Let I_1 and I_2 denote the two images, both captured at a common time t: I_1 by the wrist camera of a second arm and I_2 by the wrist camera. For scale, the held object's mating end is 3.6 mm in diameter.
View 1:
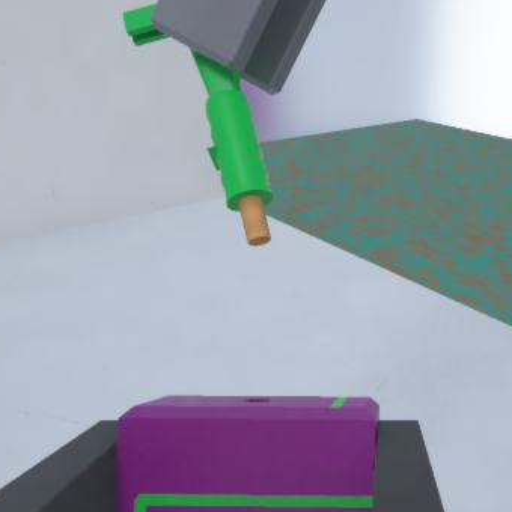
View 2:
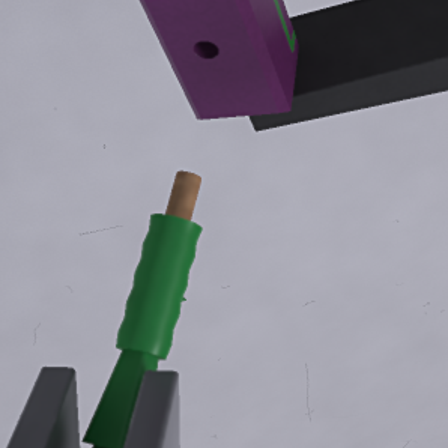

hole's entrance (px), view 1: (257, 400)
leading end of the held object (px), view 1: (259, 241)
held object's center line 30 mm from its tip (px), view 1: (219, 74)
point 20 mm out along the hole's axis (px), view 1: (259, 267)
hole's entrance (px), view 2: (206, 50)
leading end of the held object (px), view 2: (189, 175)
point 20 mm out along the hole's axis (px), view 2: (185, 155)
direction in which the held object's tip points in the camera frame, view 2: [0.22, -0.92, 0.31]
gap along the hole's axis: 23.8 mm
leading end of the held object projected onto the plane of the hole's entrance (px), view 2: (214, 48)
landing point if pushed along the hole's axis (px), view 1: (257, 401)
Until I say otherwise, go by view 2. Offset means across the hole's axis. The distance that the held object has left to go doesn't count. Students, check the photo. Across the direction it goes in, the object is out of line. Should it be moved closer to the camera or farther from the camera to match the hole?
Farther
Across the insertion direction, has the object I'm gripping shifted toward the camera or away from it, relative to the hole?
It has shifted toward the camera.
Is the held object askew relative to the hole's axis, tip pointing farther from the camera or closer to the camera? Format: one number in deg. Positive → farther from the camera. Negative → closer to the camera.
-20
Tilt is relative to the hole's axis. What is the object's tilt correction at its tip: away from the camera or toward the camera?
The tip needs 20° away from the camera.
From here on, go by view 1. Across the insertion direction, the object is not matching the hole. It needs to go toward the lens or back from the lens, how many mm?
Back from the lens, 1.3 mm.
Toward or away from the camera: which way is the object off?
Toward the camera
